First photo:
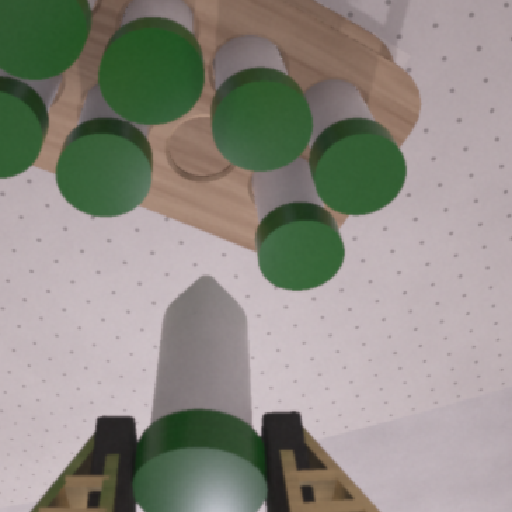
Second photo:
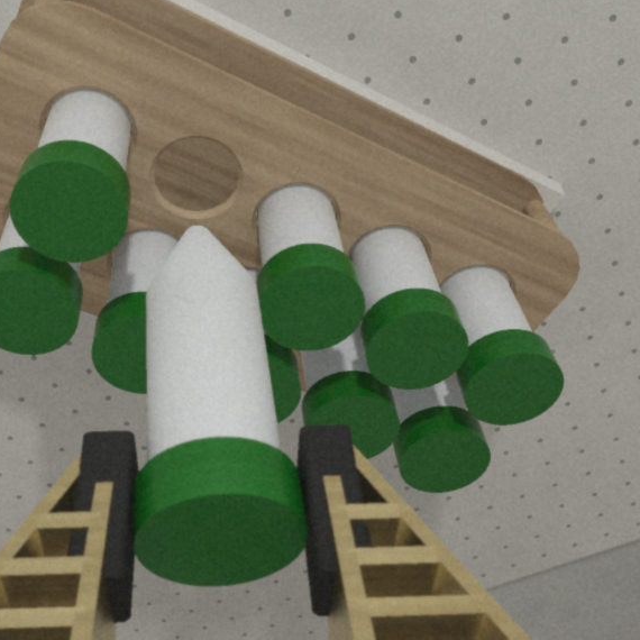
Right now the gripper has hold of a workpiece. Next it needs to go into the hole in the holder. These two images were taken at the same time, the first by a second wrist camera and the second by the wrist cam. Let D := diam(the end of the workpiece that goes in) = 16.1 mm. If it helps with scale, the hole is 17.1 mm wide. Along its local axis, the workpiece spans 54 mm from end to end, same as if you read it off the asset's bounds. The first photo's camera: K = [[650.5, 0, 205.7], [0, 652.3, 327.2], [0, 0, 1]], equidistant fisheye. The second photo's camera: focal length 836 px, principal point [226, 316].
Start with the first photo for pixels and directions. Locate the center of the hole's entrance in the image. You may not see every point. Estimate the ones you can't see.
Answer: [203, 149]

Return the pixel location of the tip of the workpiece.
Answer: [206, 283]

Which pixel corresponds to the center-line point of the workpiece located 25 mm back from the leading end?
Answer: [203, 360]

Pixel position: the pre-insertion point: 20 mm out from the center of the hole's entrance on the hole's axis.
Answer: [205, 191]

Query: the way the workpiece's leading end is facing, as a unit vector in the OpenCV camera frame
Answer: [0.02, -0.60, 0.80]

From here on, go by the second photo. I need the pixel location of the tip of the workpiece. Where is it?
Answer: [197, 235]

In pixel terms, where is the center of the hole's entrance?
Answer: [196, 178]

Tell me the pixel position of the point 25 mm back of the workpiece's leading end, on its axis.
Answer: [206, 350]

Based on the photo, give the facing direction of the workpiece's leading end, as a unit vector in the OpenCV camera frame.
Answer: [-0.07, -0.70, 0.71]

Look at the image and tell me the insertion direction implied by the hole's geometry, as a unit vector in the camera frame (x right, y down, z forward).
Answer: [-0.03, -0.61, 0.79]

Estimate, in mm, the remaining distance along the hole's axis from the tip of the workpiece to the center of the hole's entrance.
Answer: 38.3 mm

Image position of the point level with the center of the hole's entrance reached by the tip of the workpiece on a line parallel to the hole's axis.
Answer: [197, 128]

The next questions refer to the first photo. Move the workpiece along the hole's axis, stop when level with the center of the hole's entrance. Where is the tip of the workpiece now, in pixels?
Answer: [201, 187]

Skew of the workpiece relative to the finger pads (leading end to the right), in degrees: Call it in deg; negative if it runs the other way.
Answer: 3

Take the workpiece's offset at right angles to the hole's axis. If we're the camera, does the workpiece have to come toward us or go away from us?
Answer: toward us

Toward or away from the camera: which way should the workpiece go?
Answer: Toward the camera

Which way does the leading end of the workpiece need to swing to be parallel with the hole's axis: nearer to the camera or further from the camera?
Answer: nearer

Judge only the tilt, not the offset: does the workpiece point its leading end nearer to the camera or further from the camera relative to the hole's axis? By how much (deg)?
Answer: 6 degrees further
